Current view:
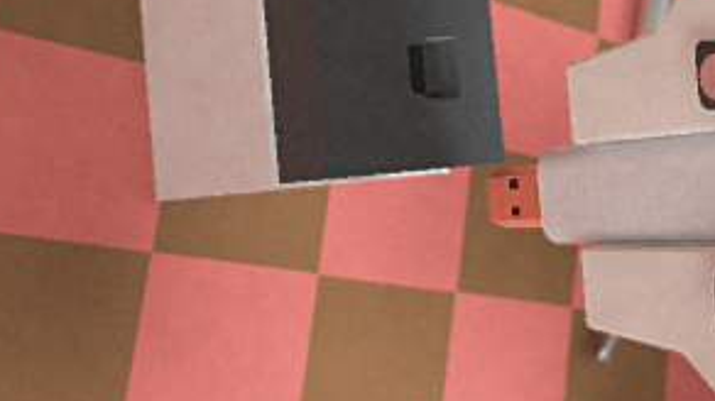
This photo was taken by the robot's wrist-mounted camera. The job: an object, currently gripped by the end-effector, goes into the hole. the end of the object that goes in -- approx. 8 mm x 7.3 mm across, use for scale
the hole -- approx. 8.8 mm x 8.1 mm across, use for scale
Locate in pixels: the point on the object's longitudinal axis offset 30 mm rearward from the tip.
(676, 188)
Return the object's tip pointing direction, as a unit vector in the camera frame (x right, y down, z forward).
[-0.67, 0.09, 0.74]
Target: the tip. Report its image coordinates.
(508, 197)
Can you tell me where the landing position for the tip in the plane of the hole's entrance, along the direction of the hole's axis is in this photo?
(464, 200)
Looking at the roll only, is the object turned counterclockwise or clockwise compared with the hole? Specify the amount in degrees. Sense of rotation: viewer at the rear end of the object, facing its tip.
Clockwise, 1°
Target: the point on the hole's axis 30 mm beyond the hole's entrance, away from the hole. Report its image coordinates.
(573, 34)
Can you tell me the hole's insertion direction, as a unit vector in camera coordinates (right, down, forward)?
[-0.64, 0.10, 0.76]
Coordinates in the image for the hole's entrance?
(434, 68)
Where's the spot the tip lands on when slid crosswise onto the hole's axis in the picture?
(476, 57)
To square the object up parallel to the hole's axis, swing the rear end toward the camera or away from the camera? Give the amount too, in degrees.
Toward, 2°
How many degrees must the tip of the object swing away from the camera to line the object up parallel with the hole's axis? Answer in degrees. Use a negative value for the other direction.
2
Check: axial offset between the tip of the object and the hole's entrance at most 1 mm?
No
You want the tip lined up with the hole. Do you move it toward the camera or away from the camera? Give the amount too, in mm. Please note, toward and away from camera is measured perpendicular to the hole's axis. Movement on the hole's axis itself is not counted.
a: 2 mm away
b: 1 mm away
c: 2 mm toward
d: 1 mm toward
c
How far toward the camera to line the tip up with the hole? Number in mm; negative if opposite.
2
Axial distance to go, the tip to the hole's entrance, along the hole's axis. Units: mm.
10 mm
